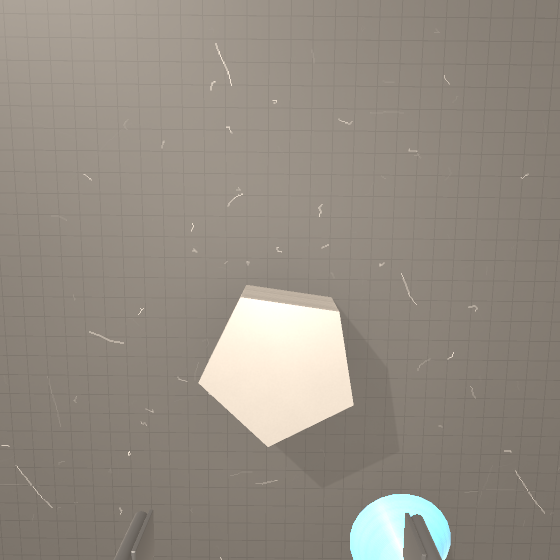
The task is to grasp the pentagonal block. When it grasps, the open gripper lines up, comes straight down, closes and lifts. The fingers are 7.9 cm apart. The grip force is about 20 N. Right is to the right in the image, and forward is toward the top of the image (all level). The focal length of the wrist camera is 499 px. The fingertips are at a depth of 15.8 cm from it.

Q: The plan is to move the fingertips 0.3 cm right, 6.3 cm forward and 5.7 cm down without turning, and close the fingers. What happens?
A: It's held firmly, and lifts cleanly.
